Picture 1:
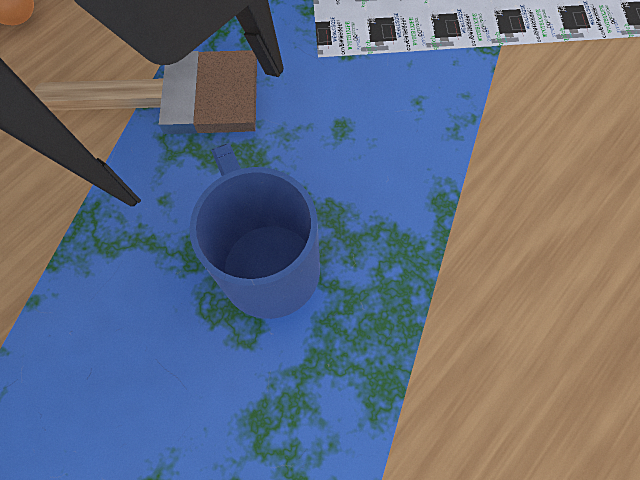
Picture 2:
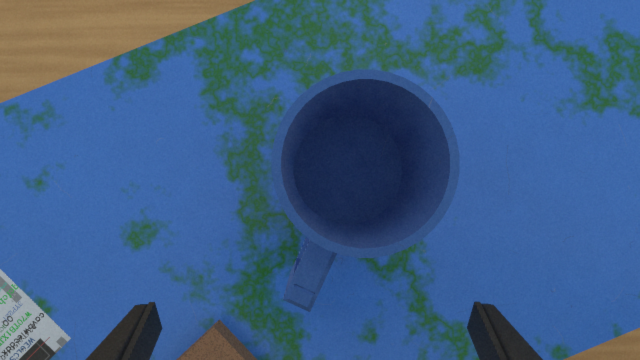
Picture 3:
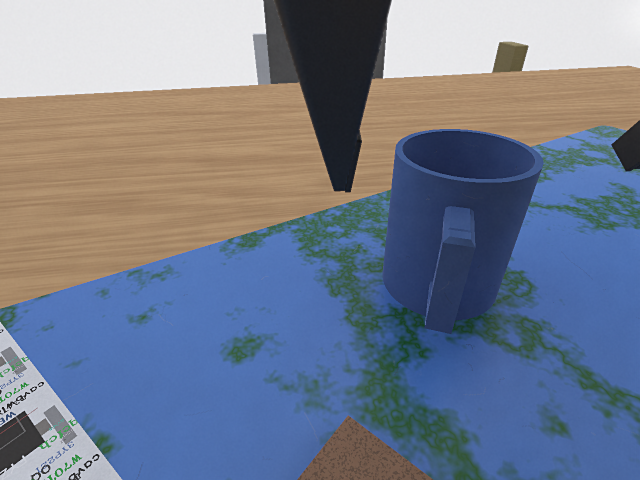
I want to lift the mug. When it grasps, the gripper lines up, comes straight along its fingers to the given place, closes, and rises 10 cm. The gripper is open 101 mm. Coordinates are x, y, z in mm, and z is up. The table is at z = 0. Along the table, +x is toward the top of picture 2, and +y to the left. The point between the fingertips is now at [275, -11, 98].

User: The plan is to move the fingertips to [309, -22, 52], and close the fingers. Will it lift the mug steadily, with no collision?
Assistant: Yes.
